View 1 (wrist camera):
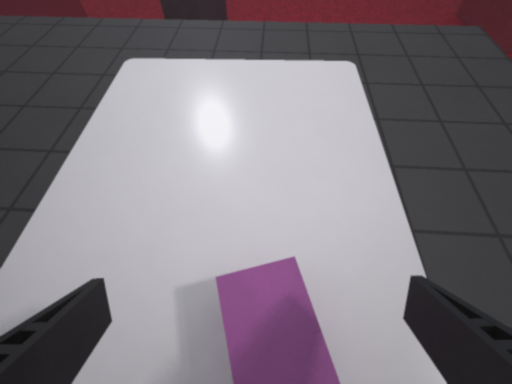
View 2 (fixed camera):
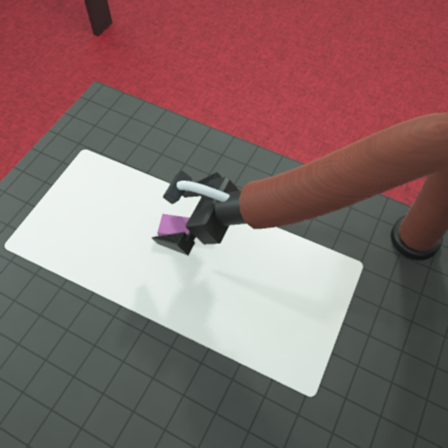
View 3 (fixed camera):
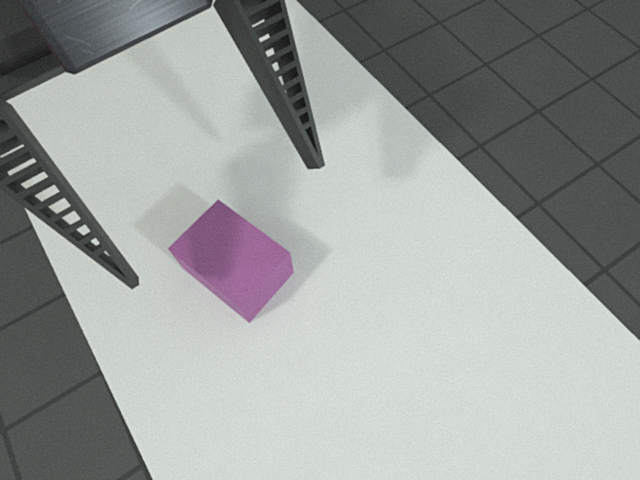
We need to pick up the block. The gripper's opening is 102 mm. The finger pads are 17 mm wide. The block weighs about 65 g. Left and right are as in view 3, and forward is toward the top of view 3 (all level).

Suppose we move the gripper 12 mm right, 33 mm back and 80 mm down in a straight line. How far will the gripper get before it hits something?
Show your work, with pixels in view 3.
Path of the gripper's tip: (231, 221) to (270, 327)
Height above the table: 66 mm to -14 mm
After 65 mm, a finger hits the table at (185, 352).
Answer: About 65 mm
